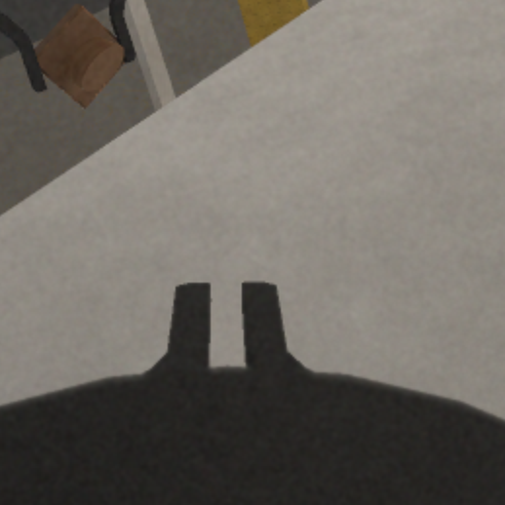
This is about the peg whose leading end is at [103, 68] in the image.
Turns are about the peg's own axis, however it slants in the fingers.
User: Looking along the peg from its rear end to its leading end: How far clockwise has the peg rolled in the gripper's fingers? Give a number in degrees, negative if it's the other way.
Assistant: 32
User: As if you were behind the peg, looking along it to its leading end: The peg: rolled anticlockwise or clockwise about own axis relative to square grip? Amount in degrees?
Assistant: 32 degrees clockwise
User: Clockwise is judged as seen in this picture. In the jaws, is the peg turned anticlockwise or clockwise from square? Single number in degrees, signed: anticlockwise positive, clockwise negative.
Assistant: 32
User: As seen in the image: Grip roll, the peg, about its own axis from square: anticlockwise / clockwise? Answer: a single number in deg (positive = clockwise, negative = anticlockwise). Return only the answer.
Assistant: -32
